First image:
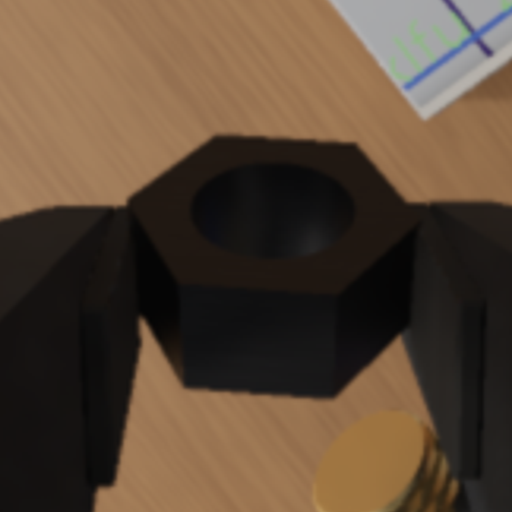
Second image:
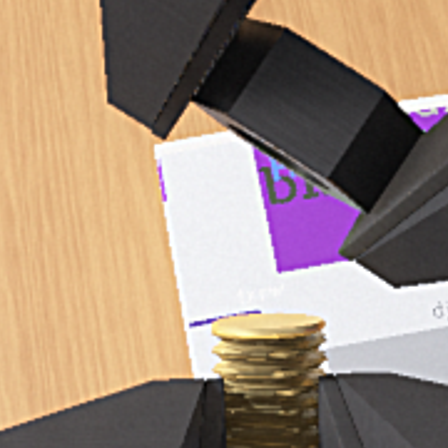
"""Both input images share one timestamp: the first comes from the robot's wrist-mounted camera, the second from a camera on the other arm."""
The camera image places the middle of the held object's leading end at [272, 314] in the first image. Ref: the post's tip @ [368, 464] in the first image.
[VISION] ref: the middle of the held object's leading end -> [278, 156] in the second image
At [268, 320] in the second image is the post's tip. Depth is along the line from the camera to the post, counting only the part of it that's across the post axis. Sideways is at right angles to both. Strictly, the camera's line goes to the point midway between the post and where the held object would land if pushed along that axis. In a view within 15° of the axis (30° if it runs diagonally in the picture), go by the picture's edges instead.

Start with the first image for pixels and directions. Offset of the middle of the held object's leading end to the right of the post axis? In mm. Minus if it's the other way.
3.7
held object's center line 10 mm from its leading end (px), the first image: [272, 237]
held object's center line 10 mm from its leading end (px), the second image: [319, 95]

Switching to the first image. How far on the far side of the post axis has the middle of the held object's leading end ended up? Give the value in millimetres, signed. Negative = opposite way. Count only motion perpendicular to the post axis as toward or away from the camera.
2.5

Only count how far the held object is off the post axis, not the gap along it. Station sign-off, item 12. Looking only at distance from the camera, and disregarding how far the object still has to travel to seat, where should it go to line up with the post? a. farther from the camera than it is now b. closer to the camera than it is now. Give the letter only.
b
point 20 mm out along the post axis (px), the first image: [265, 358]

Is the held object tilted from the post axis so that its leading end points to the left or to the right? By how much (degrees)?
left, 32 degrees

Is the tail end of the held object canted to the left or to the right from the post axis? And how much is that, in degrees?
right, 32 degrees
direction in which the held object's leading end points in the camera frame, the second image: [-0.55, 0.83, 0.13]
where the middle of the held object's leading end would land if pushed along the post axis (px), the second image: [282, 315]
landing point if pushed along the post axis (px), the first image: [382, 431]
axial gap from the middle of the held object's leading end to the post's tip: 21.7 mm

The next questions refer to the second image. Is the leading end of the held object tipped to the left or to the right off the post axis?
left

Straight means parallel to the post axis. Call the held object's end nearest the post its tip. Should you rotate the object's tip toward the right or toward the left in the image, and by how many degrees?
Toward the right, 35°

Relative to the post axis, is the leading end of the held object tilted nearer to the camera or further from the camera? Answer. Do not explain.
nearer

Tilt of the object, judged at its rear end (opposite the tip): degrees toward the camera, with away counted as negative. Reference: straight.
-5°
